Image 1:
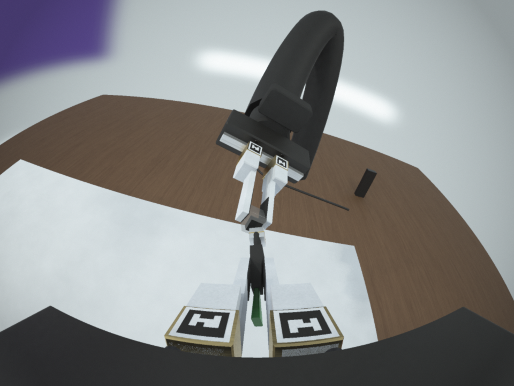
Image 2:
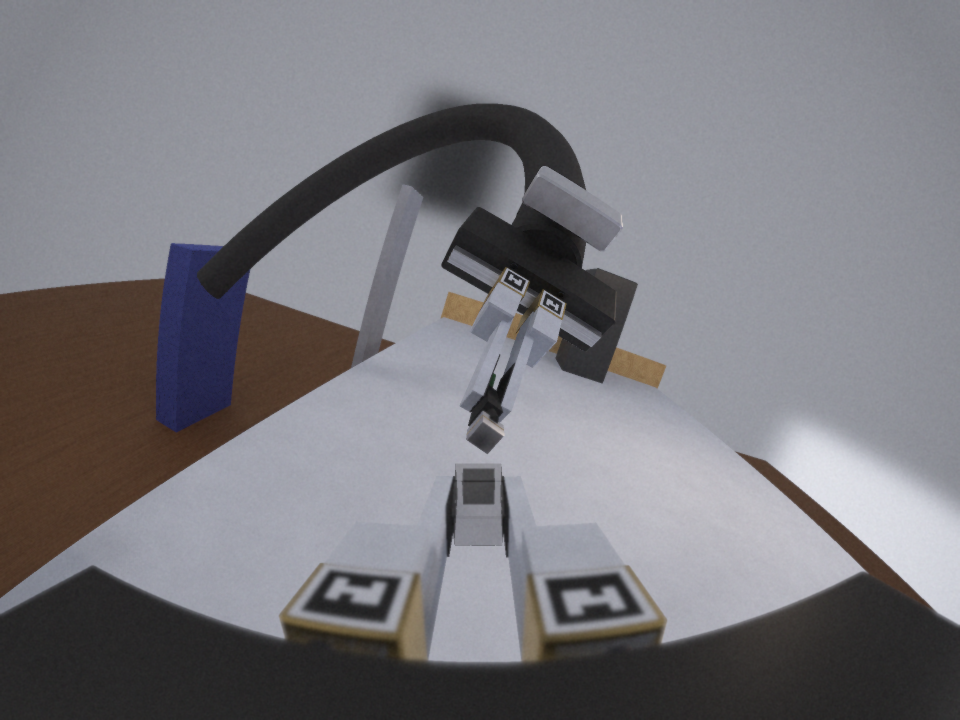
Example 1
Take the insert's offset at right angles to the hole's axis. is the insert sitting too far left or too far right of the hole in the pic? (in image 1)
too far right

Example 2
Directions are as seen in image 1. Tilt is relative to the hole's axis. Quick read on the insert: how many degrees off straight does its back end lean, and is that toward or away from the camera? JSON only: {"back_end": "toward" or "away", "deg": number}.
{"back_end": "away", "deg": 10}

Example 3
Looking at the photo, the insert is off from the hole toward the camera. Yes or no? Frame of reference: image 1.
Yes

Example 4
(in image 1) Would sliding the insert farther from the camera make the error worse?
No

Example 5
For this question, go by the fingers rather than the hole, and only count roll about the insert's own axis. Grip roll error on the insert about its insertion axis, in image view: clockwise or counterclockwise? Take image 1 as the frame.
counterclockwise

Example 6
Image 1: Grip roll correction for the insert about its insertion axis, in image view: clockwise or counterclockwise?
clockwise

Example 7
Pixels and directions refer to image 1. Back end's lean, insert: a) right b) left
b

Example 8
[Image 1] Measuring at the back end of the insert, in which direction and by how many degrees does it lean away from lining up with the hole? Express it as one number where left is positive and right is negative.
+9°
